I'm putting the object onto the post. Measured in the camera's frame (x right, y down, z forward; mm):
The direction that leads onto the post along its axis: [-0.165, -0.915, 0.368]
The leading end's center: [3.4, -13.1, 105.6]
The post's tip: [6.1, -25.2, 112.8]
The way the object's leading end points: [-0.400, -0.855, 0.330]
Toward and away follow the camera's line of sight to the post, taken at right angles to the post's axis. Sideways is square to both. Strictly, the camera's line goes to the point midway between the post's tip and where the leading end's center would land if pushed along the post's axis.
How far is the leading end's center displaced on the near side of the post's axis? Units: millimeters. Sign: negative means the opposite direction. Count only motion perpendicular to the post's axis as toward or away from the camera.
3
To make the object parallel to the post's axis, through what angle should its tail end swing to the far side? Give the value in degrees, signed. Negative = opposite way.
-3
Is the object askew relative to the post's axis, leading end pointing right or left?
Left
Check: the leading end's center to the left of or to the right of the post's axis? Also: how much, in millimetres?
5 mm left
